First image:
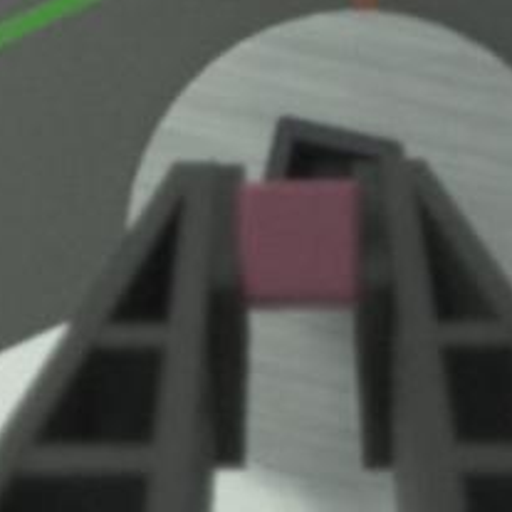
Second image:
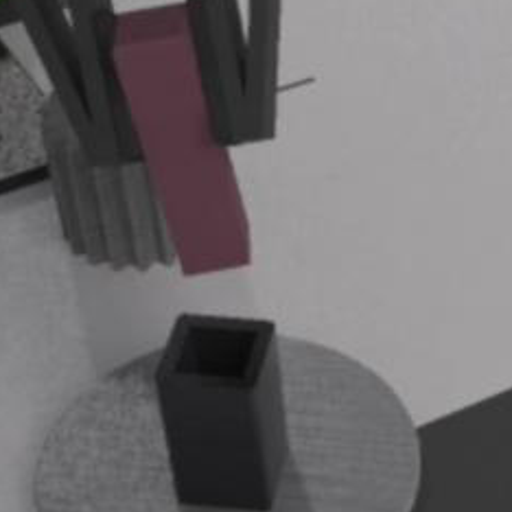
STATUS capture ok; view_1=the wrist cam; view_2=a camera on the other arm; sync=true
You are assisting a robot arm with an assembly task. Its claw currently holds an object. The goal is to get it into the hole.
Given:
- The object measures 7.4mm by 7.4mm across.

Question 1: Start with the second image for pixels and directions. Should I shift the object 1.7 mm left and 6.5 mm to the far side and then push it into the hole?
No. That move goes the wrong way. Swing the object's upper end 7.1 degrees right and 2.3 degrees to the near side, pivoting on its bottom. Roll it 14.6 degrees clockwise, as seen from its upper end. Move the object 1.7 mm left and 6.5 mm to the near side. Then push it straight in.

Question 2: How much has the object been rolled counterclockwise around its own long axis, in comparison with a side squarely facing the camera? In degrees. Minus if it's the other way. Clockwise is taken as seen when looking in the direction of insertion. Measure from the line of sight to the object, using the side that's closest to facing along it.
-9.2

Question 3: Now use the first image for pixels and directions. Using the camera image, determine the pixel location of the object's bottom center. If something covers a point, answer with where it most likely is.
(300, 263)

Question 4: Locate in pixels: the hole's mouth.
(326, 191)

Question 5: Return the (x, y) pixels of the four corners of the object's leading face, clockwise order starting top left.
(258, 222), (340, 221), (342, 305), (259, 306)

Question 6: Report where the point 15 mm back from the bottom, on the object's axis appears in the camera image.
(300, 253)

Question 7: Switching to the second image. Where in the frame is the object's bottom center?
(217, 252)

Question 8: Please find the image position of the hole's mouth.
(215, 350)

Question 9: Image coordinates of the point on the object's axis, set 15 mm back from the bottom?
(184, 140)

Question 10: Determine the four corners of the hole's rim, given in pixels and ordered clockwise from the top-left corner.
(189, 324), (258, 329), (242, 377), (172, 371)

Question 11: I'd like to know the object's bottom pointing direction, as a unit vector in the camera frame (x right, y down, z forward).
[0.11, 0.73, 0.67]

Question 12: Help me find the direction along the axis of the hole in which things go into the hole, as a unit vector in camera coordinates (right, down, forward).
[-0.02, 0.73, 0.68]

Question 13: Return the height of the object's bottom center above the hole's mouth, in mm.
8.4

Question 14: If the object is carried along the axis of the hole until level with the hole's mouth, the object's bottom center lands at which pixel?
(225, 310)

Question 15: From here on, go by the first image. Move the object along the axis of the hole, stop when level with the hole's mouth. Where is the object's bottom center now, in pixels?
(313, 271)
